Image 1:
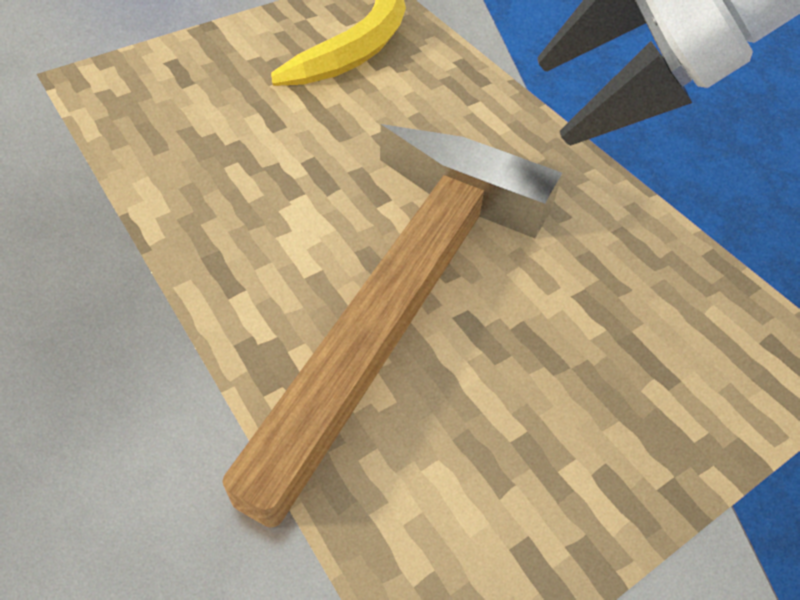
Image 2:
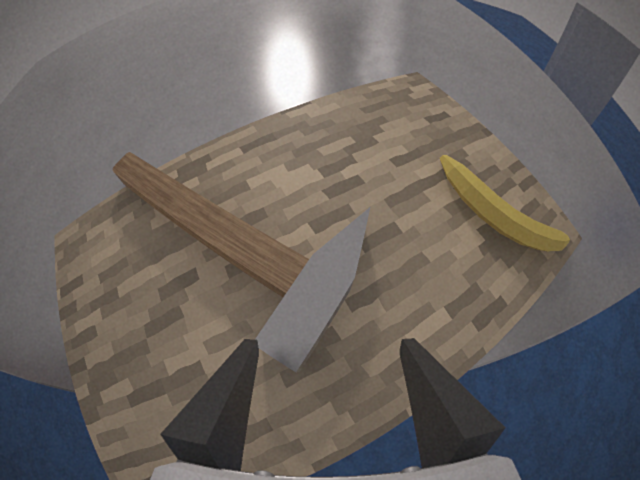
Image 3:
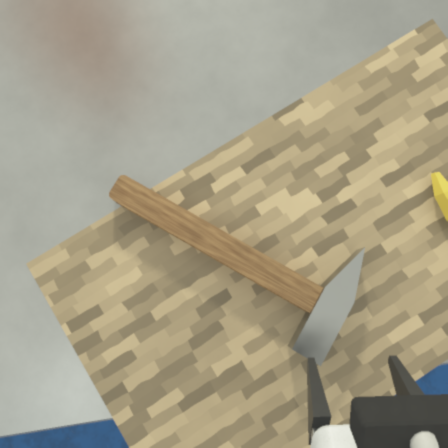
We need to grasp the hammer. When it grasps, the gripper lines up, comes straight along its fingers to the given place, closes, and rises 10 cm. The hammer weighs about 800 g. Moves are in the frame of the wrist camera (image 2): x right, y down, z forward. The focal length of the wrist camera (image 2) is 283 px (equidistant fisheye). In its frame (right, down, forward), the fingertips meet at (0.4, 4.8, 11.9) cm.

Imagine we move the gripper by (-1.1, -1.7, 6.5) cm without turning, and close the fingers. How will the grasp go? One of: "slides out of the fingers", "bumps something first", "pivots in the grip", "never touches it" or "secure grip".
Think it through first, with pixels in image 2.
Open fingertips: (261, 285) and (358, 286)
Their height above the table: 2.0 cm
Way in: clear.
The fingers overlap it by 1.9 cm from their tips.
They meet a corner or a slope.
That's too steep for friction to hold.
Answer: slides out of the fingers

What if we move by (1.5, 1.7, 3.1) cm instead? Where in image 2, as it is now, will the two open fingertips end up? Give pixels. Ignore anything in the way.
(298, 355) and (409, 352)

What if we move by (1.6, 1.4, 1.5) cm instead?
(297, 360) and (420, 356)

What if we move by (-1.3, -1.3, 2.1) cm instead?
(242, 307) and (366, 308)

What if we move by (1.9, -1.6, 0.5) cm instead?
(300, 309) and (437, 306)

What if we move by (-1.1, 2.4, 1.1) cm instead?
(244, 380) and (370, 382)

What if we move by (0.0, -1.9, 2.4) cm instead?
(266, 294) and (389, 294)

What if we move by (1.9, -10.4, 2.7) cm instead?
(303, 136) and (418, 140)
